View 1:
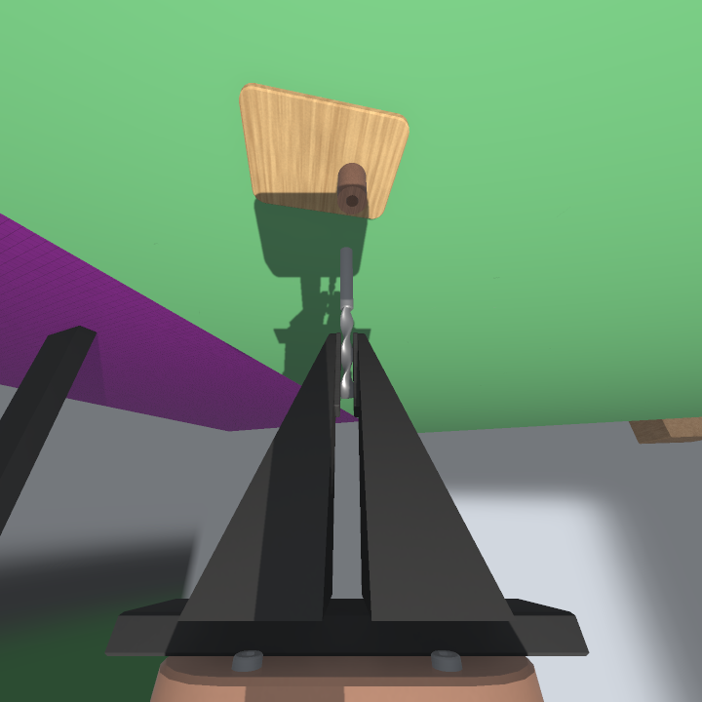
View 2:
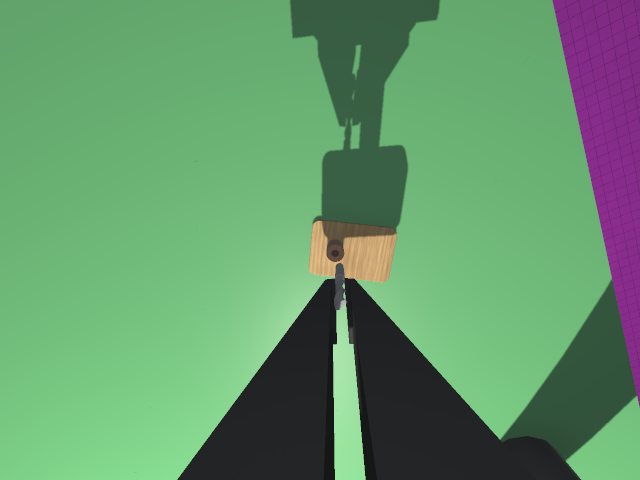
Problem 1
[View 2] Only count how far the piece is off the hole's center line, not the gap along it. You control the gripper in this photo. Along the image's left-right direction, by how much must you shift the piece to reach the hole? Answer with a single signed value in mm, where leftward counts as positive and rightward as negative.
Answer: +3.1 mm
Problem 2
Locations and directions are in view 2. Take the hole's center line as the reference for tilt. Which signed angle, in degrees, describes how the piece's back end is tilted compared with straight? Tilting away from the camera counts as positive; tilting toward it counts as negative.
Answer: -8°
